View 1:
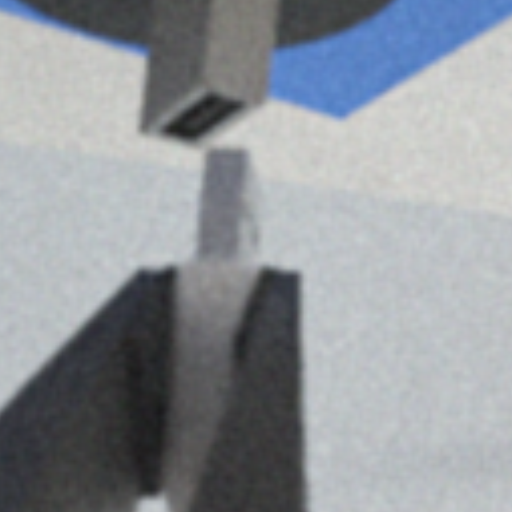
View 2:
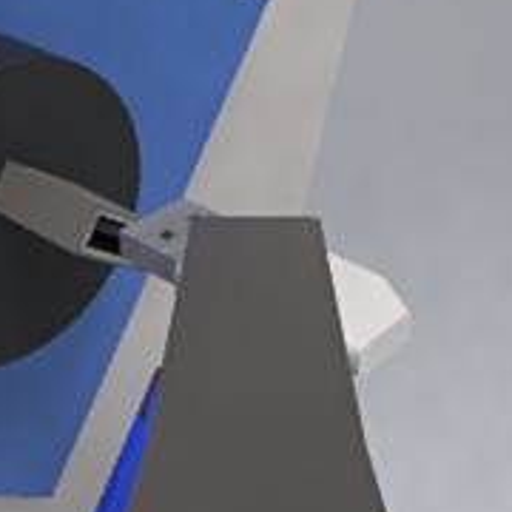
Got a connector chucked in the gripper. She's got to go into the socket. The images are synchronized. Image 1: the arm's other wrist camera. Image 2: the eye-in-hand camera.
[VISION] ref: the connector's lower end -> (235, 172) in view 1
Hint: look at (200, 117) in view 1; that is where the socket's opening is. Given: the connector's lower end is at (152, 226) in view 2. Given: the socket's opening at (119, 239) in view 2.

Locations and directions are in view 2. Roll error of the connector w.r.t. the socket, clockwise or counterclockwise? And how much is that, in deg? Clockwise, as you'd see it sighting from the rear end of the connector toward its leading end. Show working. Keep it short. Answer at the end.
Across its leading end, its midline runs from (151, 212) to (153, 240)
Matched to the socket, that would run from (158, 211) to (145, 241)
So it's rolled about 37° counterclockwise
=> Counterclockwise, 37°
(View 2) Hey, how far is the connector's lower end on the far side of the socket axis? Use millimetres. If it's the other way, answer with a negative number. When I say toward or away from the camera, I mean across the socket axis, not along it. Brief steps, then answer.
View 2: leading end at (152, 226), socket at (119, 239)
View 1: leading end at (235, 172), socket at (200, 117)
Let g be the gap along the axis, d the offset away from view 2's camera, and s the offset downward in view 2
s ≈ -3.7 mm
In view 2 it looks 3.1 mm out along the axis: 0.76 g + 0.64 d + 0.01 s = 3.1
In view 1 it looks 4.0 mm across the axis (right is positive): -0.52 d - 0.85 s = 4.0
Solving: g = 5.5 mm, d = -1.6 mm
=> -1.6
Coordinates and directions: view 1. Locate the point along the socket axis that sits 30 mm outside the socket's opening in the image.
(175, 405)
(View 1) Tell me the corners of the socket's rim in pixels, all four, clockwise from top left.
(152, 131), (208, 89), (251, 102), (193, 144)
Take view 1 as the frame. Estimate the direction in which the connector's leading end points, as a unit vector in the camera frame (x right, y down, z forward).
[0.01, -0.95, 0.32]
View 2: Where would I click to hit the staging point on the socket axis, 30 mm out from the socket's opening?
(283, 324)
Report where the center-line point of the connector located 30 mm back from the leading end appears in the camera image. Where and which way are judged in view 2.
(324, 313)
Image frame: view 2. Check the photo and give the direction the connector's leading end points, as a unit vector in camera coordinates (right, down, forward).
[-0.75, -0.35, 0.57]
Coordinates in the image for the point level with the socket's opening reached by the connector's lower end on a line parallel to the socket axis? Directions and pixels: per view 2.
(124, 212)
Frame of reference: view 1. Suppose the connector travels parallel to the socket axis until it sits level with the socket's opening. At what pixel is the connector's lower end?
(239, 123)
